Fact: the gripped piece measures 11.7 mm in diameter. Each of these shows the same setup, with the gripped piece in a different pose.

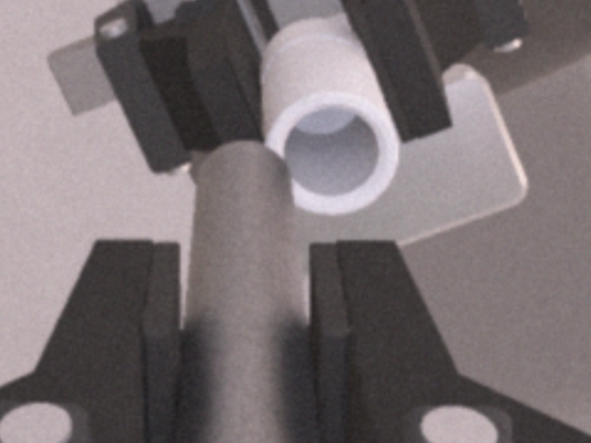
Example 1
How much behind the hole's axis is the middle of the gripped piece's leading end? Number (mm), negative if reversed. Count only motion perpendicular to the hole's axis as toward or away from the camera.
1
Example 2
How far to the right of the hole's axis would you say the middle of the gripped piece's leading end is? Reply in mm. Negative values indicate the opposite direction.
-11
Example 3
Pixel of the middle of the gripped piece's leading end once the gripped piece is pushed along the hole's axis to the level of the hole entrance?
x=244, y=174

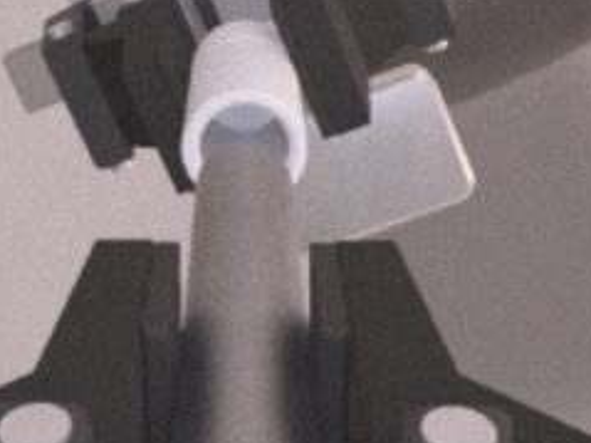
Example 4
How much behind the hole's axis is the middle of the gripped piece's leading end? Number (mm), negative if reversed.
0
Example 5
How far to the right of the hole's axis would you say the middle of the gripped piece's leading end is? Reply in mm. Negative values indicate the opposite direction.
0
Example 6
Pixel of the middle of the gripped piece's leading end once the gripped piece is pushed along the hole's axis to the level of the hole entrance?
x=244, y=150

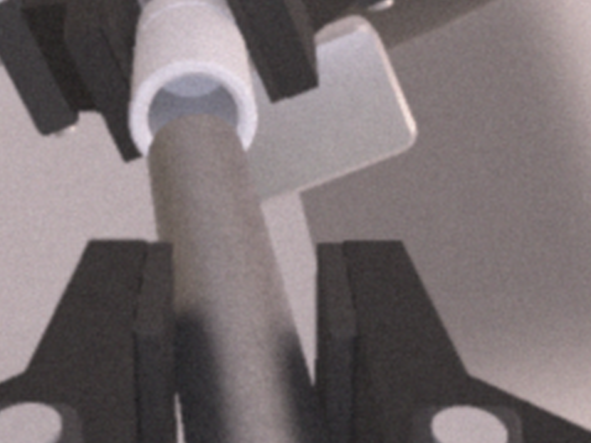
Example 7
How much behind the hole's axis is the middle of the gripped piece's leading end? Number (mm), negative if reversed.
0
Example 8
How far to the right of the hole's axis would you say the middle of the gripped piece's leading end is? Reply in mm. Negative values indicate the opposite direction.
0
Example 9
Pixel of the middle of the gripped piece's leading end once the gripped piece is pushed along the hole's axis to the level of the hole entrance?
x=192, y=120

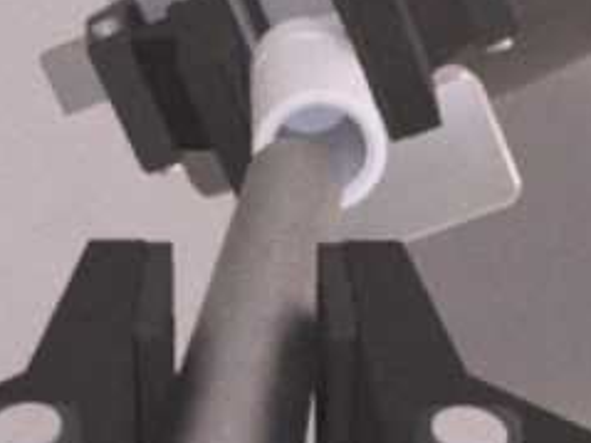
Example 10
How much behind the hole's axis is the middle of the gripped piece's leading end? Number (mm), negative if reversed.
1
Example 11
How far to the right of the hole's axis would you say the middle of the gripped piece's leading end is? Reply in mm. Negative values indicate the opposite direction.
-3
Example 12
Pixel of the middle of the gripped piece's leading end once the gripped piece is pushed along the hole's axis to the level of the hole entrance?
x=295, y=168
